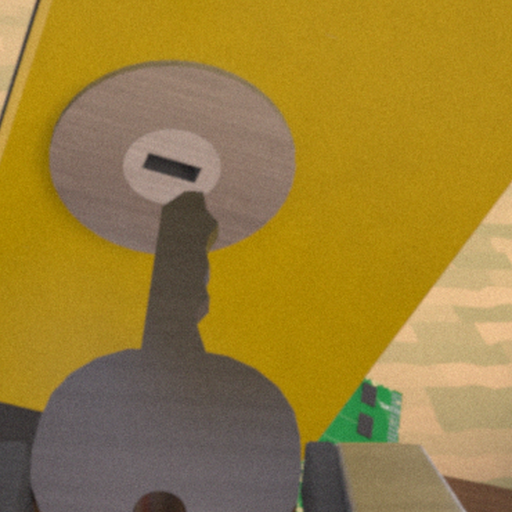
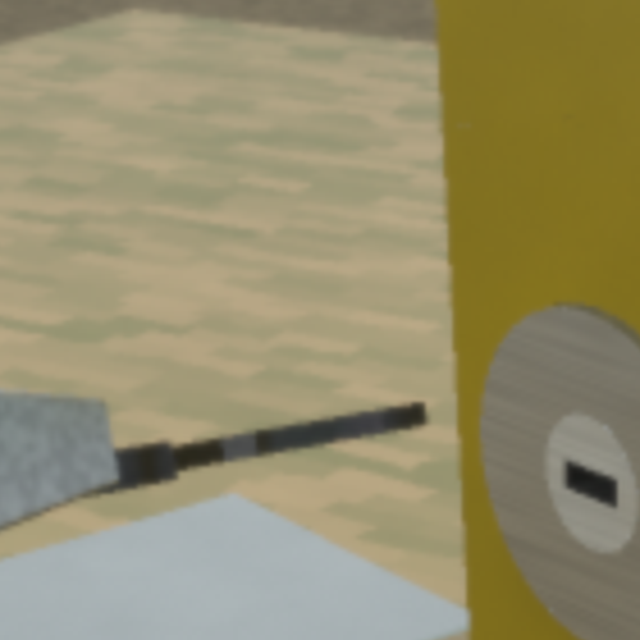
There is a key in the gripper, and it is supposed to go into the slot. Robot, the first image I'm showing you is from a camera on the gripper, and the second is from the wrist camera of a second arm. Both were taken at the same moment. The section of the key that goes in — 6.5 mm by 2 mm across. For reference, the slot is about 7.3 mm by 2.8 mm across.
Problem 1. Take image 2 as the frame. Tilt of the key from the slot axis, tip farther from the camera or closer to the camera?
Closer

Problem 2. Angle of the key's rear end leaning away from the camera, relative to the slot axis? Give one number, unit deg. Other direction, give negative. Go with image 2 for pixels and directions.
2.6

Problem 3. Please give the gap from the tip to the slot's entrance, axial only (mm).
17.2

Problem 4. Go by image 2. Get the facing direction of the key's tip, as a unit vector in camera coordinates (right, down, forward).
[0.81, -0.17, 0.56]

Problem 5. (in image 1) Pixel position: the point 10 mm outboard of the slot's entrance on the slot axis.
(169, 221)

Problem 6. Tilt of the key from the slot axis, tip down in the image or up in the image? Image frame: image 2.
Down

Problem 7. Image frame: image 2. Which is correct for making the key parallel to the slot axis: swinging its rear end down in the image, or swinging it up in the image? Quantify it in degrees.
5.4° down

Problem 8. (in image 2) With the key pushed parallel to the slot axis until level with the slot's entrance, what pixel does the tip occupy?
(582, 366)

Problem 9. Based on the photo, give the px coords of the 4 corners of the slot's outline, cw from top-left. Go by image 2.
(564, 458), (617, 479), (618, 509), (565, 487)

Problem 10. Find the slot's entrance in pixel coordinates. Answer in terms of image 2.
(591, 483)

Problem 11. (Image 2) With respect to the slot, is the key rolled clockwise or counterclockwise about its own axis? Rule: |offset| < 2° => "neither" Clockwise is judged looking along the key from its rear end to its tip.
Counterclockwise

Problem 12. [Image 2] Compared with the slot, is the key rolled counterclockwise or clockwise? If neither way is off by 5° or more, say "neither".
Counterclockwise

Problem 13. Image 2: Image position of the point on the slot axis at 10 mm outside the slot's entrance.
(500, 513)

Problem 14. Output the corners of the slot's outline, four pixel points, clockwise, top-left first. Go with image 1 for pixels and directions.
(148, 152), (202, 167), (194, 183), (141, 167)

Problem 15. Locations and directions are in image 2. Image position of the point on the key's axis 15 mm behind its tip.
(258, 443)

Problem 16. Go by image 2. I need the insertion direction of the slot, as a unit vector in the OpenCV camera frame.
[0.76, -0.25, 0.60]

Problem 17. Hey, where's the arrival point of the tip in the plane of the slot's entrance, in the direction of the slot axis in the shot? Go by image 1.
(195, 104)

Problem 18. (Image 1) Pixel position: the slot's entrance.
(171, 167)

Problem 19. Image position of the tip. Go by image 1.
(194, 198)

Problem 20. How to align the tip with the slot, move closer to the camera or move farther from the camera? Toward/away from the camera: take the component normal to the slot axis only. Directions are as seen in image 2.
Farther

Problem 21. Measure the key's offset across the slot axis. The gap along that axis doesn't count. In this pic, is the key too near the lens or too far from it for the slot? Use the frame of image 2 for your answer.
Too near

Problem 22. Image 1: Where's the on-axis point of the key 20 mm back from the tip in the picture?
(180, 329)

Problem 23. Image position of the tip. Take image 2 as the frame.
(420, 414)

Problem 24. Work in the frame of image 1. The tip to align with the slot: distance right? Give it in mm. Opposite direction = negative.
-2.7
